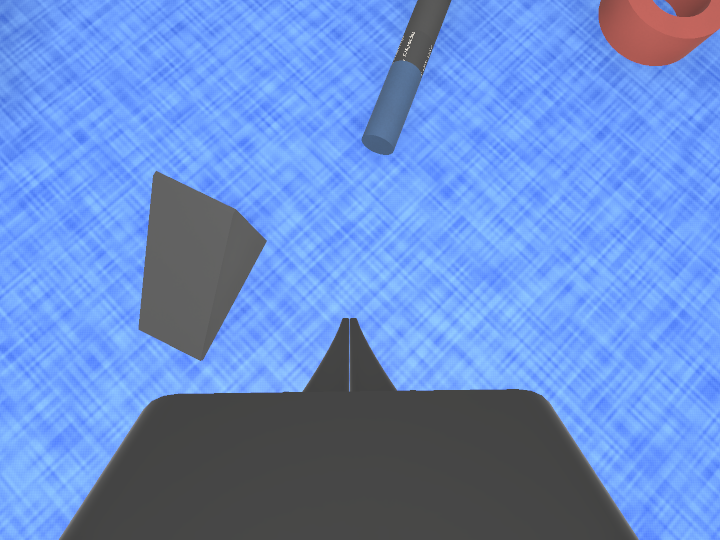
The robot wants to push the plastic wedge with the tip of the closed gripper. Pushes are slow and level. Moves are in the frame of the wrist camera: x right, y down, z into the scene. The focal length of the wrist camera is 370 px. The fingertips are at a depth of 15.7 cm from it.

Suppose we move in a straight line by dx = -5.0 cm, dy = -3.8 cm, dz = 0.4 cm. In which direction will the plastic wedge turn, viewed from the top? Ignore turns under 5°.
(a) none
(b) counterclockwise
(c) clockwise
b

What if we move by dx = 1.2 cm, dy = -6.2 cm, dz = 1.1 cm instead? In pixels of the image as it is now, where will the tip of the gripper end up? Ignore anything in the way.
[377, 194]

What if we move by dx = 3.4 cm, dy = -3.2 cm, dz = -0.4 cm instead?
[431, 258]

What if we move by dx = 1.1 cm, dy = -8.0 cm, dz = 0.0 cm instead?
[375, 147]

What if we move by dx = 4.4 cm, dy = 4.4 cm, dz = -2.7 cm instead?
[472, 472]
